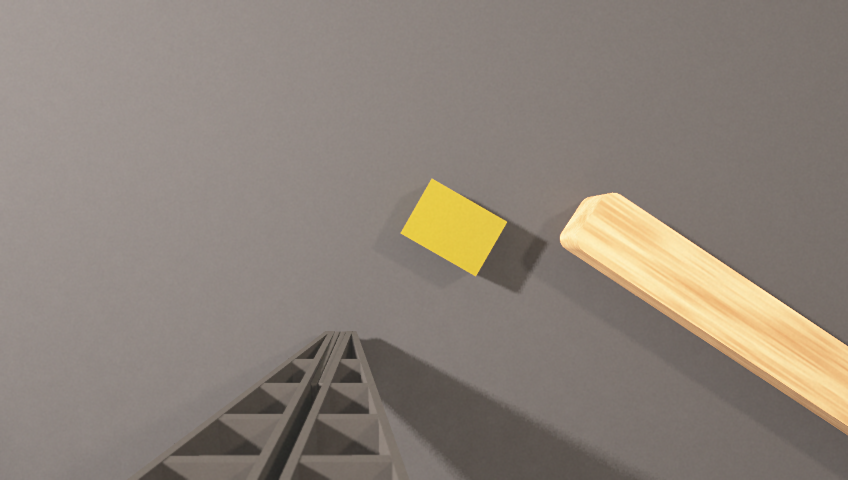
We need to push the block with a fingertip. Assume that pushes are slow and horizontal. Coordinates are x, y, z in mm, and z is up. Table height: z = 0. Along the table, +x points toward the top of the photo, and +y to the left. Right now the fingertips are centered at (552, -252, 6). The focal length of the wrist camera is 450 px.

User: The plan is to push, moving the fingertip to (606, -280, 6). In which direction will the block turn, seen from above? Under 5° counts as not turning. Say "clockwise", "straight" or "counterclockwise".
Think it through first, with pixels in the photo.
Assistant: The push goes from (341, 345) to (420, 195).
In the photo, it goes mostly up.
The center of mass is at (452, 227).
The push's line passes left of the center of mass.
Pushing up, left of the center of mass, turns it clockwise.
Answer: clockwise
